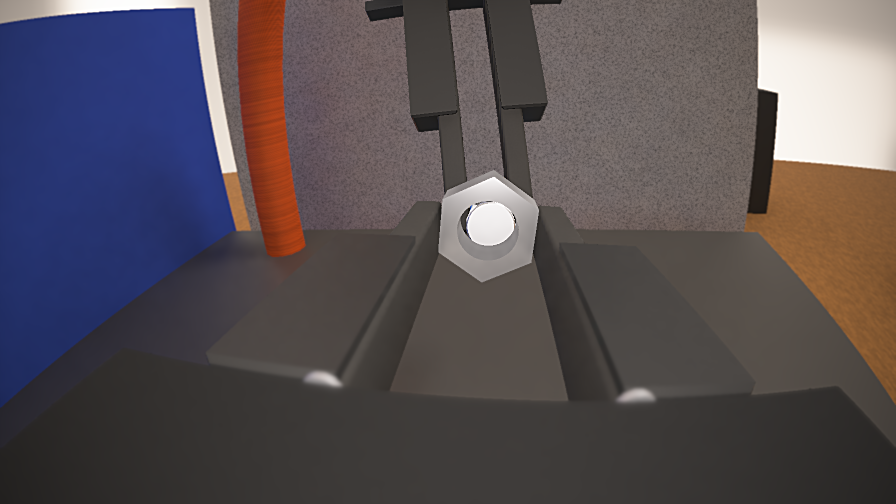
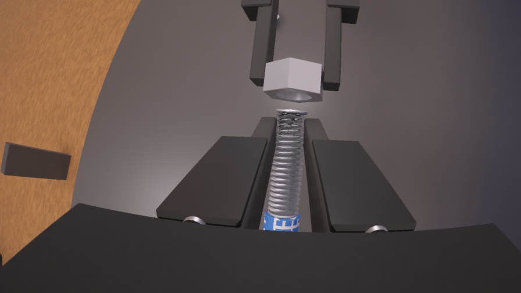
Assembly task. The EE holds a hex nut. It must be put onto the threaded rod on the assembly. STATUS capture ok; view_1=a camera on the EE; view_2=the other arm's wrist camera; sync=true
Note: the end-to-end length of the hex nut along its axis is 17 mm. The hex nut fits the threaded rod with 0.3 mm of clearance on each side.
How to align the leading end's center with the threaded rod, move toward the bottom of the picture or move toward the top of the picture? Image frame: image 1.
down

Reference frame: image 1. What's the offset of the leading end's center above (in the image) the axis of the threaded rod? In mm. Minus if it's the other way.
+3.9

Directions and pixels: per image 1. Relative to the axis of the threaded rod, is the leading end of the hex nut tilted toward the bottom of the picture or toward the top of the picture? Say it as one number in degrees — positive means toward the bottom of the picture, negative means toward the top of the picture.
-7.4

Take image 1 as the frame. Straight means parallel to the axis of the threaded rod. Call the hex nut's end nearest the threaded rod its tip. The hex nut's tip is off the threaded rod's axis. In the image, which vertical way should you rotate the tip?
Down
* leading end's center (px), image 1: (488, 219)
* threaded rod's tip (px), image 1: (490, 226)
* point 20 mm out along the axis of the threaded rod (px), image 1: (490, 234)
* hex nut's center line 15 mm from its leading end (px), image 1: (487, 229)
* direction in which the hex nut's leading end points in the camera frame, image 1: [0.10, -0.31, 0.94]
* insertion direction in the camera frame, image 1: [0.09, -0.19, 0.98]
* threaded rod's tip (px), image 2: (291, 110)
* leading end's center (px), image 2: (293, 96)
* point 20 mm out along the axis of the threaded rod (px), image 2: (294, 77)
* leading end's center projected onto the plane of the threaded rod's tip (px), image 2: (292, 110)
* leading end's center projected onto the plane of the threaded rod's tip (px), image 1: (488, 216)
